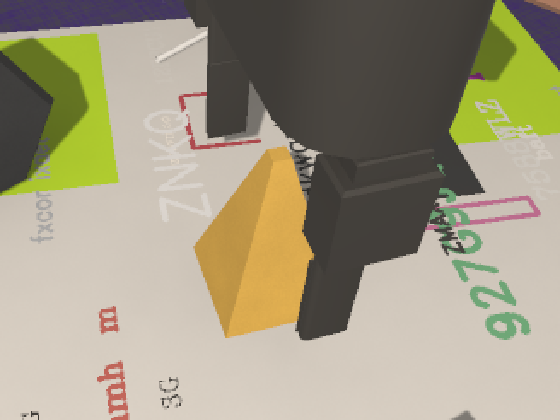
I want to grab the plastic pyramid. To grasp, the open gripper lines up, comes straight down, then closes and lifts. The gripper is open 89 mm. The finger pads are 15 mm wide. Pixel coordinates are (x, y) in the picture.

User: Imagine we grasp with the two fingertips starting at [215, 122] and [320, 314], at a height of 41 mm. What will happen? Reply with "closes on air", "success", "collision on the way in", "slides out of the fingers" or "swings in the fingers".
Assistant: success
